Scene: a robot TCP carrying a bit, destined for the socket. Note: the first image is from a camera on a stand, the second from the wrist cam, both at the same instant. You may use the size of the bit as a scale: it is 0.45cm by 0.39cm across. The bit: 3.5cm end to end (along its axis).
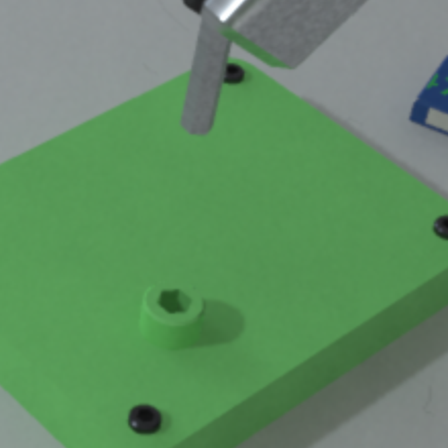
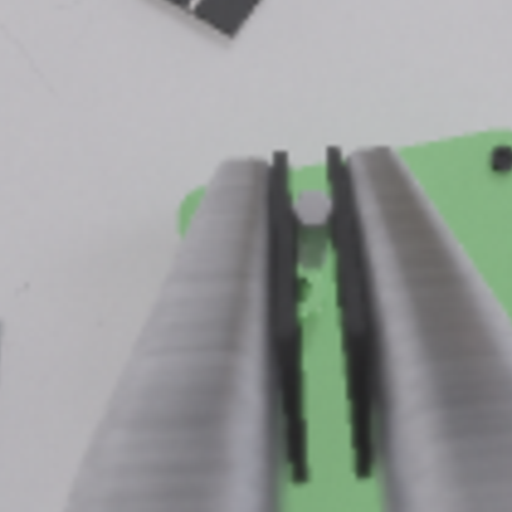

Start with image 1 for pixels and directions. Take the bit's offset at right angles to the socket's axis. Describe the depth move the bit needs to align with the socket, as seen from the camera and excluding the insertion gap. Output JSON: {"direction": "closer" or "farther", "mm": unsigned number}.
{"direction": "closer", "mm": 3.0}
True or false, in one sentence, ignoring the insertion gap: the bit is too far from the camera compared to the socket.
True, it is too far from the camera.
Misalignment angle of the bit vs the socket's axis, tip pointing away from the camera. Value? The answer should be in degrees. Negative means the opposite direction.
-3.1
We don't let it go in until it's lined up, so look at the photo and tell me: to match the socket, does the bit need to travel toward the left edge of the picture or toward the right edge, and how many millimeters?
Toward the right edge, 0.8 mm
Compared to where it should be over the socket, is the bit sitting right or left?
left
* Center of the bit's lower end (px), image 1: (196, 127)
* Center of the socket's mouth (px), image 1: (174, 301)
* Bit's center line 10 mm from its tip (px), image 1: (209, 64)
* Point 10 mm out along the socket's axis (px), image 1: (182, 250)
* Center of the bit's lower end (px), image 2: (311, 256)
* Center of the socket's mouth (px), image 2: (295, 289)
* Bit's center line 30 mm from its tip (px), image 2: (312, 215)
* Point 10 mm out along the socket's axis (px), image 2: (293, 276)
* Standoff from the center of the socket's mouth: 29.5 mm
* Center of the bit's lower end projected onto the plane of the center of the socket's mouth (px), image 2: (313, 297)
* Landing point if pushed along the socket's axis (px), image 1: (171, 285)
